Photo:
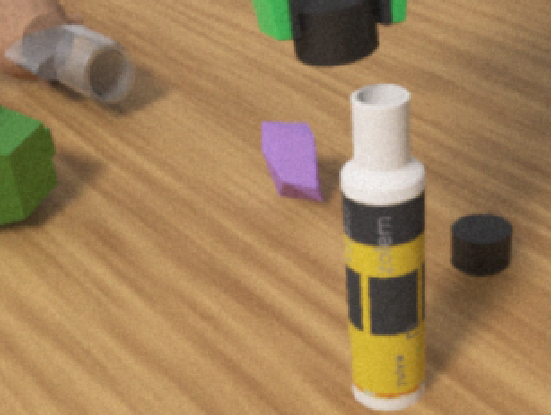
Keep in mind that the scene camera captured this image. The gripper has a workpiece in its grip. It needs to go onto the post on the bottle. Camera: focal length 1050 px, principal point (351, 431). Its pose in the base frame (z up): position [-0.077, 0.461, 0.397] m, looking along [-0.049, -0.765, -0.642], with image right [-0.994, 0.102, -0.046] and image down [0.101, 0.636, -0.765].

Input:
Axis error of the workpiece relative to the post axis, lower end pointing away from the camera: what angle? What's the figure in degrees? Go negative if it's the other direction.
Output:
1
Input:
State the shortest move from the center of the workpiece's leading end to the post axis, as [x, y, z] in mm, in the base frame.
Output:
[-9.0, 7.4, 0.0]
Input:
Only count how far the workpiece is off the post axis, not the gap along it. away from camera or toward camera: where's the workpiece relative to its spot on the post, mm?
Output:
away from camera, 7 mm
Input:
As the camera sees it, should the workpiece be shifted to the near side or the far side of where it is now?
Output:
the near side
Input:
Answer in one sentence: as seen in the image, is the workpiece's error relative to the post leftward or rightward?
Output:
Its error is leftward.
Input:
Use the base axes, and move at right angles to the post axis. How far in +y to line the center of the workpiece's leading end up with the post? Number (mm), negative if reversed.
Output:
7
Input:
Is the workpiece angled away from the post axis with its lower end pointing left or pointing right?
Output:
right
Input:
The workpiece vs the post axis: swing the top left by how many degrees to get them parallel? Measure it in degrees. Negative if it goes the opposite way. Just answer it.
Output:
-5
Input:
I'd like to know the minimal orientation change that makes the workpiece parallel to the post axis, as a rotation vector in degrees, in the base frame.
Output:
[1, -5, 0]
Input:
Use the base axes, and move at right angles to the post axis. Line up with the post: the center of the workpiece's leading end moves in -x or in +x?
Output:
-x
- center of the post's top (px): (380, 95)
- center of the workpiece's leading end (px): (337, 50)
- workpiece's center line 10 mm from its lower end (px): (331, 6)
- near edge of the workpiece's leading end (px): (337, 67)
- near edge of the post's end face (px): (381, 107)
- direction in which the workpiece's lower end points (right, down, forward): [0.13, 0.74, 0.66]
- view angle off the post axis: 68°
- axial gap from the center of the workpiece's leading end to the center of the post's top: 9 mm
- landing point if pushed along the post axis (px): (339, 86)
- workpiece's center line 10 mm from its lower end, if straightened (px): (334, 5)
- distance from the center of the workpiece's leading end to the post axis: 12 mm
